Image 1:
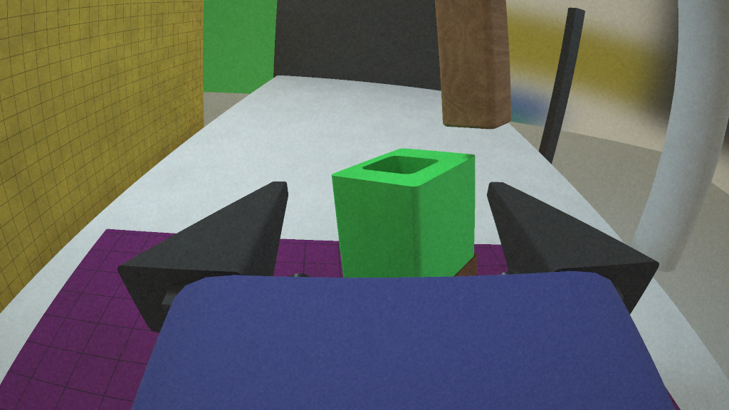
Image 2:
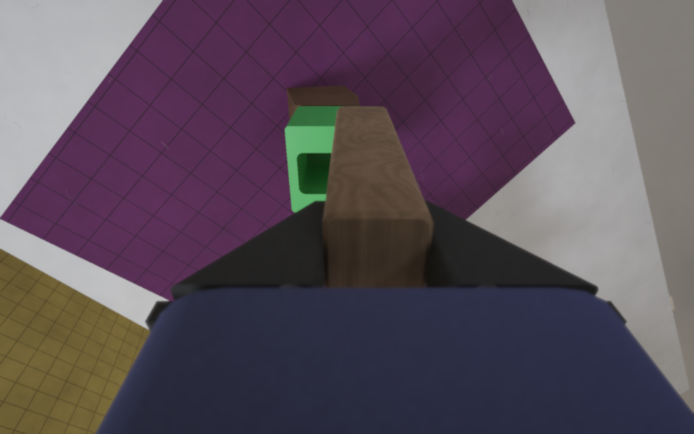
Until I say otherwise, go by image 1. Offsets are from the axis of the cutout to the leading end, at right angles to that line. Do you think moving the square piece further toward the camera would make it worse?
No

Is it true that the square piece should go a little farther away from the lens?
No

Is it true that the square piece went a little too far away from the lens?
Yes

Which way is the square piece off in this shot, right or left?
It's off to the right.
